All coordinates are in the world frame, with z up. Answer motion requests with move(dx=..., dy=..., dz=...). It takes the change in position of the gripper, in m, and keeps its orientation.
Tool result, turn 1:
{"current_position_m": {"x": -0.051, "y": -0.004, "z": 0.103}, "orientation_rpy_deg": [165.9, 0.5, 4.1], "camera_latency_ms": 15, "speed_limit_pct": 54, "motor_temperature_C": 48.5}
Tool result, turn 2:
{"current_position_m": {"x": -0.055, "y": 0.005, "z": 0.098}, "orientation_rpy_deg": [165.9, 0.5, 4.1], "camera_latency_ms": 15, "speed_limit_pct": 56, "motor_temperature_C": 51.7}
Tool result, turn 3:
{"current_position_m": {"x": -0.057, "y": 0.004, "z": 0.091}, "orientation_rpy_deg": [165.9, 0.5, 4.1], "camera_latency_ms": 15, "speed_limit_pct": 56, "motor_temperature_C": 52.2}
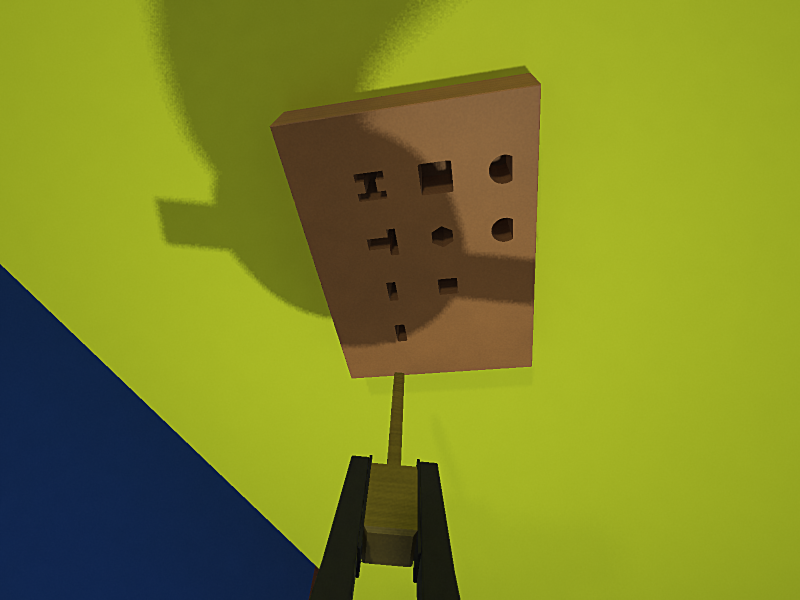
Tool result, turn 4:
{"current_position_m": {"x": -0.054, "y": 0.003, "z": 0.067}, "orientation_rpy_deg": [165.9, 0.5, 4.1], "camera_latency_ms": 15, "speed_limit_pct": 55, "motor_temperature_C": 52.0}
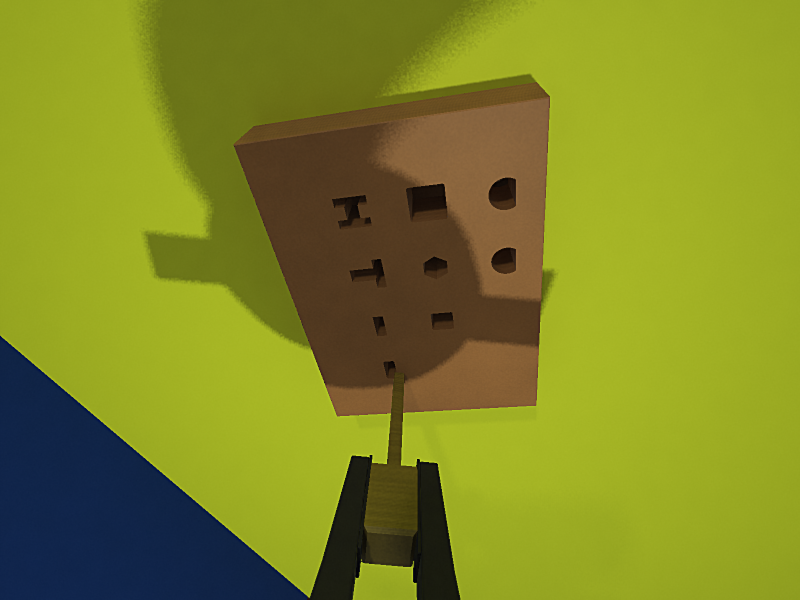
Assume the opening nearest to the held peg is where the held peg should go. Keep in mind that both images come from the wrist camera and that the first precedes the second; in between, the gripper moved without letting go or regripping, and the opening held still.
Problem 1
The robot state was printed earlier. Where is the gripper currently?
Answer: {"x": -0.054, "y": 0.003, "z": 0.067}
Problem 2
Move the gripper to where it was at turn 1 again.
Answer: move(dx=0.003, dy=-0.007, dz=0.036)
